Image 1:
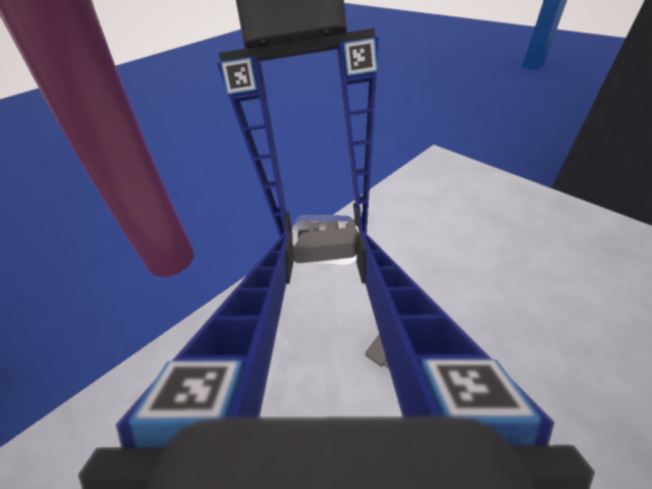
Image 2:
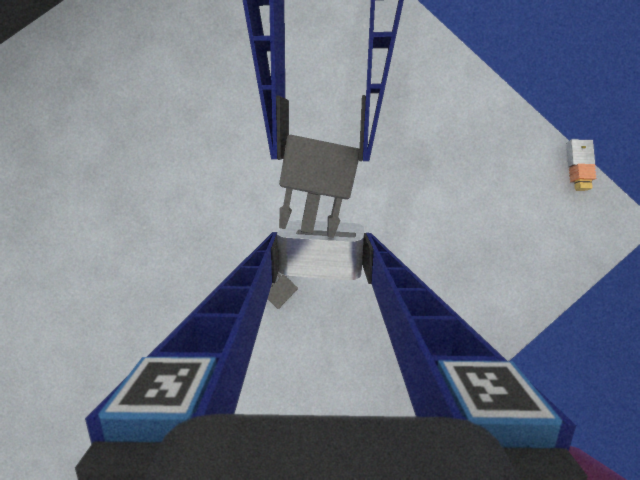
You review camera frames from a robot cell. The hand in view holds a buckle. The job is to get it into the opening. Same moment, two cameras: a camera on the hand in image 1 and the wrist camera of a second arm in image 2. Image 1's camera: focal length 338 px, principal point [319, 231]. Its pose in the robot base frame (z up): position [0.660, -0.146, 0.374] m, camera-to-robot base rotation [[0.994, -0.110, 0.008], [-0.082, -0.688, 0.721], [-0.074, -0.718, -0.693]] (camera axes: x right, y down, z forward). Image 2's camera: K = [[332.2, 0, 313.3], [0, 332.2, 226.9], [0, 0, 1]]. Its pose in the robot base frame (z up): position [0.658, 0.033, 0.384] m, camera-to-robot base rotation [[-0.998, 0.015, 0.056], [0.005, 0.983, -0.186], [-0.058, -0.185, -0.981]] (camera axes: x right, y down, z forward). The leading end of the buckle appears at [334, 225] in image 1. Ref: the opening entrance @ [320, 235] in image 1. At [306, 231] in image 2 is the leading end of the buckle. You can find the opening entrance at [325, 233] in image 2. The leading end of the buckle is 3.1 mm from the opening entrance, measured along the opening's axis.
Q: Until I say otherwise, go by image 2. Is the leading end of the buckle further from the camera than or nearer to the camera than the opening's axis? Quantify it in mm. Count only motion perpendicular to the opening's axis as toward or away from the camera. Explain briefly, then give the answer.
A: Image 2: leading end at [306, 231], opening at [325, 233]
Image 1: leading end at [334, 225], opening at [320, 235]
Let g be the gap along the axis, d the offset away from image 2's camera, and s the offset to the right in image 2
s ≈ -9.2 mm
In image 2 it looks 0.9 mm out along the axis: 0.94 g + 0.34 d + 0.01 s = 0.9
In image 1 it looks -5.7 mm out along the axis: 0.26 g + 0.96 d + 0.12 s = -5.7
Solving: g = 3.1 mm, d = -5.6 mm
=> 5.6 mm nearer
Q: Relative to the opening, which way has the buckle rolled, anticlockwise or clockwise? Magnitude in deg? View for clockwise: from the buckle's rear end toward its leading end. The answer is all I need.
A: 11 deg anticlockwise
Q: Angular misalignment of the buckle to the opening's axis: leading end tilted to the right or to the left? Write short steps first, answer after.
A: Leading end at [306, 231]
30 mm back along its center line: [319, 167]
If it were straight, that would be at [306, 166]
The difference has a component of 13.0 px to the right
At about 2.26 px/mm, that's 13.0 / 2.26 = 5.8 mm
Its rear end leans asin(5.8 / 30) = 11° that way, so its leading end points to the left
=> Left
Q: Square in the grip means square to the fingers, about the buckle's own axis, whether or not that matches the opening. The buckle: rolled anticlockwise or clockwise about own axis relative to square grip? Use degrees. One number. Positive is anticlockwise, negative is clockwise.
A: 11
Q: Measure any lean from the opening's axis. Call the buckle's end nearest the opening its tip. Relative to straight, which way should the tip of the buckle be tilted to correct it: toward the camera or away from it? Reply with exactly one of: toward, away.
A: away
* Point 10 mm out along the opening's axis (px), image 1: [320, 239]
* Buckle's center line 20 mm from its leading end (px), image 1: [329, 237]
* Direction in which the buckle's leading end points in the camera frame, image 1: [0.18, -0.34, 0.92]
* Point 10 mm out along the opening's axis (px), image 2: [326, 213]
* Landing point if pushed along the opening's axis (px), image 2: [306, 237]
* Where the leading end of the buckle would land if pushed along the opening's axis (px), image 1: [334, 224]
